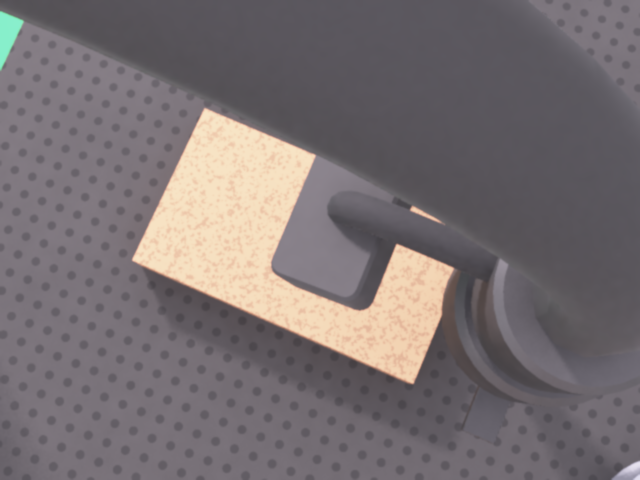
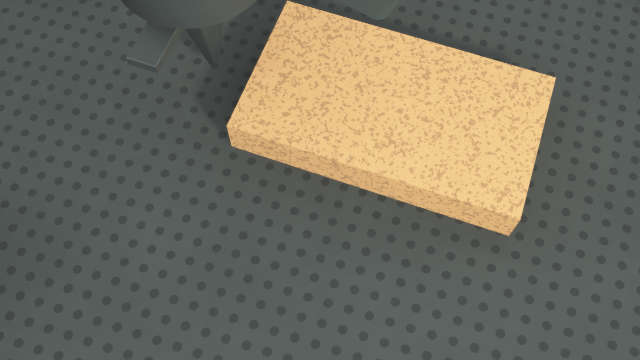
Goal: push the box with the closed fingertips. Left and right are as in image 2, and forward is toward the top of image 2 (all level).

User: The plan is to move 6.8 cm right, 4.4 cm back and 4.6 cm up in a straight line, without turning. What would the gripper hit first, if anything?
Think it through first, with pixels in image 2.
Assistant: Path of the gripper's tip: (214, 60) to (325, 77)
Height above the table: 1.1 cm to 5.6 cm
Nothing is in the way.
Answer: Nothing
